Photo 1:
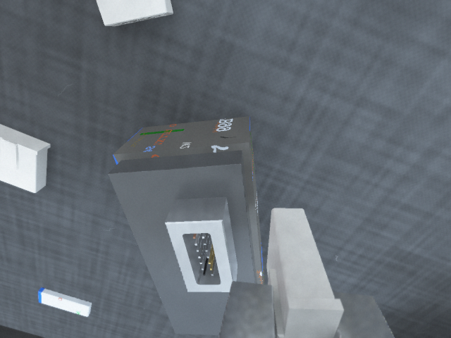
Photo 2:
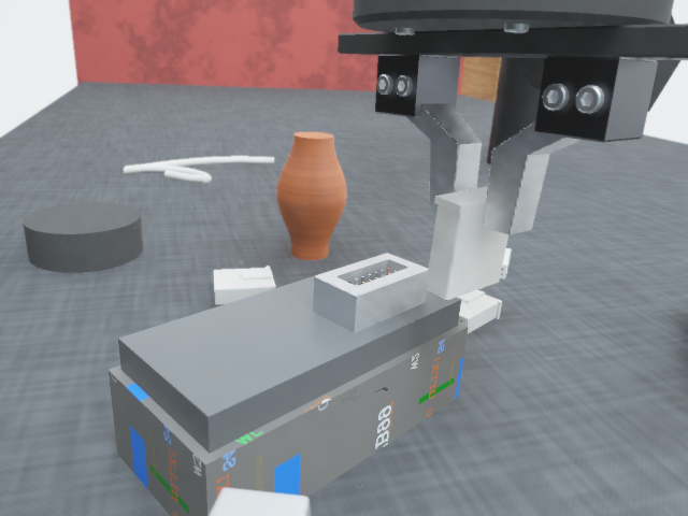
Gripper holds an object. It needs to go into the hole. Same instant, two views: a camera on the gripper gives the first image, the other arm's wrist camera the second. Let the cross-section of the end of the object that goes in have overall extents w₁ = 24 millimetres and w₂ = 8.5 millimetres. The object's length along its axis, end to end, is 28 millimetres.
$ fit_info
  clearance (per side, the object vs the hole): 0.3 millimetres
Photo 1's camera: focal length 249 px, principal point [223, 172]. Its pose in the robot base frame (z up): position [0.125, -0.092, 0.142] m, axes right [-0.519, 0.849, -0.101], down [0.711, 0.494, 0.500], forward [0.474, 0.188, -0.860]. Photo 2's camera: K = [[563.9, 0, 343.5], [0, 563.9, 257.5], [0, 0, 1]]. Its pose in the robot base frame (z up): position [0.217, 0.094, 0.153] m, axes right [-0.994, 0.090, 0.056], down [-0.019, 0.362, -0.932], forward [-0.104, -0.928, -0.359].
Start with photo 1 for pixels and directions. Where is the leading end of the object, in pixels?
[283, 240]
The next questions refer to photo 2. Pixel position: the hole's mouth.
[373, 271]
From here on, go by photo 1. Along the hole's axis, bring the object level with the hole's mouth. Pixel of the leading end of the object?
[282, 235]
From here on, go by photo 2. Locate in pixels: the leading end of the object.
[462, 285]
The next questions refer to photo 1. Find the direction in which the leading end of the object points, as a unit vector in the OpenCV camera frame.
[0.05, -0.51, 0.86]
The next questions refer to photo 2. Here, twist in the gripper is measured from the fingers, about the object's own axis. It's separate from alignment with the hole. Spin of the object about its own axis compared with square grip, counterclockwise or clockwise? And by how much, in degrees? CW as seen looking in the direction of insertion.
0°
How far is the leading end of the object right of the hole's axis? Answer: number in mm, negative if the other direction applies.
27
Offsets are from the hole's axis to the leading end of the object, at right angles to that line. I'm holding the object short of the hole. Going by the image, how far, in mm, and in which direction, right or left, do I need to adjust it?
27 mm, left
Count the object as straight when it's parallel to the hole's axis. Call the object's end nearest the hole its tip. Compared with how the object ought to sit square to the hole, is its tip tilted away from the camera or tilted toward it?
Away from the camera
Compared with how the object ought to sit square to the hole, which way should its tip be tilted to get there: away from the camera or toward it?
Toward it
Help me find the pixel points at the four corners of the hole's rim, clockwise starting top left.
[335, 276], [388, 259], [409, 267], [356, 286]
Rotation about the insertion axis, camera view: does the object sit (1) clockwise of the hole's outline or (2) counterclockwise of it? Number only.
1
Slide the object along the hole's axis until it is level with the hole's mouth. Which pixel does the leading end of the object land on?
[462, 291]
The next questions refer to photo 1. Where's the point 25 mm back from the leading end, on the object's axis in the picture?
[302, 331]
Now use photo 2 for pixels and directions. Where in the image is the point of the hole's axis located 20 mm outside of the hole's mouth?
[378, 210]
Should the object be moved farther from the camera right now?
Yes
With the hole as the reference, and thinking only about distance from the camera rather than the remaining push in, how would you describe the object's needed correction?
Further from the camera
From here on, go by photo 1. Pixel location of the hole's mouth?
[202, 260]
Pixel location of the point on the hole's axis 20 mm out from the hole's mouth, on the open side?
[189, 321]
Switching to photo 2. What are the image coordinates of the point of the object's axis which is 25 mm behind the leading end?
[477, 204]
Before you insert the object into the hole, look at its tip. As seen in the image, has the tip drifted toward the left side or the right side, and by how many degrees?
The left side, 2 degrees
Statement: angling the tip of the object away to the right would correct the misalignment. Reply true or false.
true
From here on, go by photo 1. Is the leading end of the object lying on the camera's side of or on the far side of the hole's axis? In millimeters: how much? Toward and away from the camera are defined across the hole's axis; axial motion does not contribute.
camera's side, 14 mm
